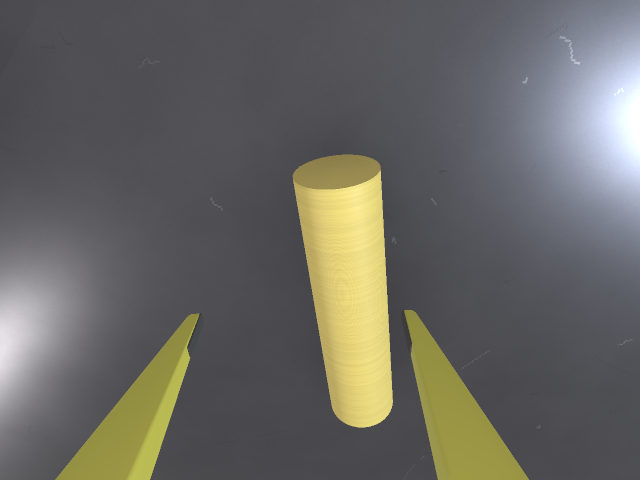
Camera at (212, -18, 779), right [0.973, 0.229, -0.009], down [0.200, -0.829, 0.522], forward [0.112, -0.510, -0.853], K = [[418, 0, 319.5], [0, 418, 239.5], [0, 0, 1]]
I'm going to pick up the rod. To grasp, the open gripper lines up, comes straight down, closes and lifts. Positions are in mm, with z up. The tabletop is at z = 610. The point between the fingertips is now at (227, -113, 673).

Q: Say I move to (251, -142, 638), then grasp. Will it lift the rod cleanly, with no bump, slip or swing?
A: No.
